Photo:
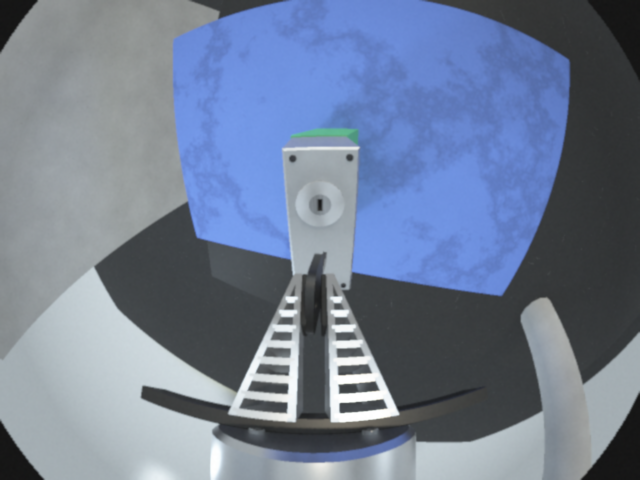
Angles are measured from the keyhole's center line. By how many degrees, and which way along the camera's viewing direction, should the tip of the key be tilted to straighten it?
14° toward the camera
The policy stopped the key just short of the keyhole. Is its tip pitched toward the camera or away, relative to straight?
Its tip is pitched away from the camera.
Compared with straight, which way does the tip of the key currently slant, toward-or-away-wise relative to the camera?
Away from the camera
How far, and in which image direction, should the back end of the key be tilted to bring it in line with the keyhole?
7° to the right
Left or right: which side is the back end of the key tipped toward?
Left
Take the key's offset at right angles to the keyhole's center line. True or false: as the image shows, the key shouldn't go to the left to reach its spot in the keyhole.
False
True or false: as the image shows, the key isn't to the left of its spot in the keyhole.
True
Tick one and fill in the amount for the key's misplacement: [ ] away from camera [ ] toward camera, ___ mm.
Away from camera, 26 mm
